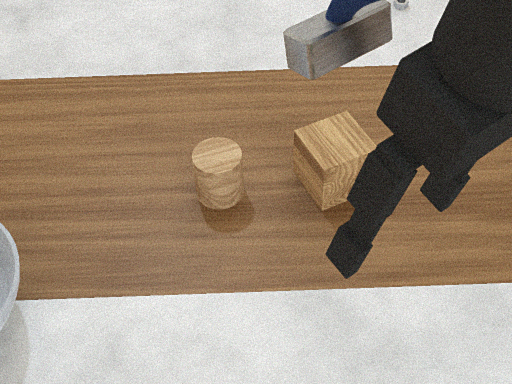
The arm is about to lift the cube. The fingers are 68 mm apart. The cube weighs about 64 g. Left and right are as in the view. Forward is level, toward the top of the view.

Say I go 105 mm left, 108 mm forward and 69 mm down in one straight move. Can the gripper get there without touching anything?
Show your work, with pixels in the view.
Path of the gripper's tip: (389, 229) to (225, 175)
Height above the table: 109 mm to 40 mm
Nothing is in the way.
Answer: Yes
